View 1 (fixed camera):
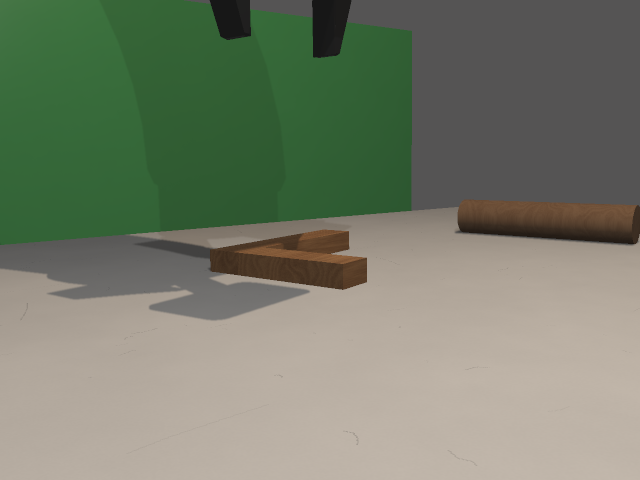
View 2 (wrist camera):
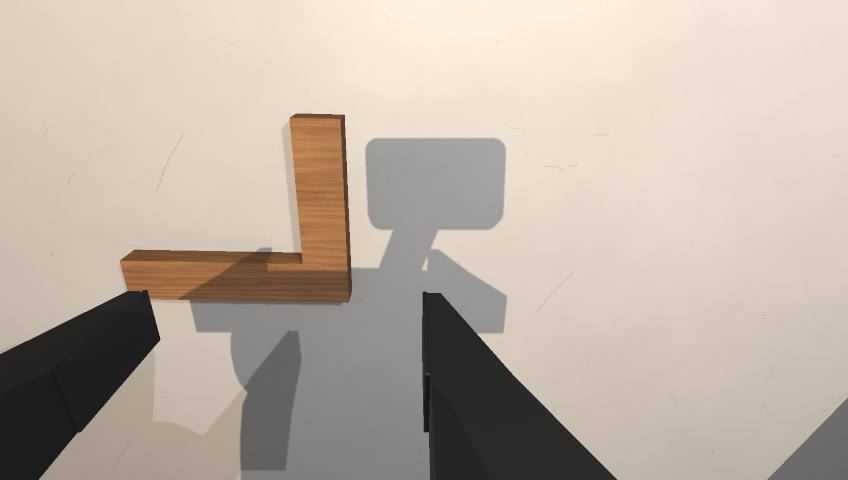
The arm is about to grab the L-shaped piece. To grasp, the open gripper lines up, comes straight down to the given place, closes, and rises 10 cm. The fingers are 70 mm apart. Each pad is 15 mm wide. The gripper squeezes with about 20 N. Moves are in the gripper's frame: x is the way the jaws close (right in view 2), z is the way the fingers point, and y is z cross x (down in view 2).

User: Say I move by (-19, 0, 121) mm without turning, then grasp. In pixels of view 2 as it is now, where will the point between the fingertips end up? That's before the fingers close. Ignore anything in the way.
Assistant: (313, 183)

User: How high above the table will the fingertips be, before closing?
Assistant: 4 mm

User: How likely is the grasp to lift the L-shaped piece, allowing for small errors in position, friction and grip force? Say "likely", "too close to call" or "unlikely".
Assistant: likely

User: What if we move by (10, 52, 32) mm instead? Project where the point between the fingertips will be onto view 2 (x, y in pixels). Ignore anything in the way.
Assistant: (353, 386)

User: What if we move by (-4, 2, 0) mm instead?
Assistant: (273, 322)

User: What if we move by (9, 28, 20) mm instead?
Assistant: (340, 353)

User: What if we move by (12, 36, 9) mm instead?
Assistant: (347, 397)

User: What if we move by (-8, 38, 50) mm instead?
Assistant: (312, 326)

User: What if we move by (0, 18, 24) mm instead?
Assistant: (313, 319)
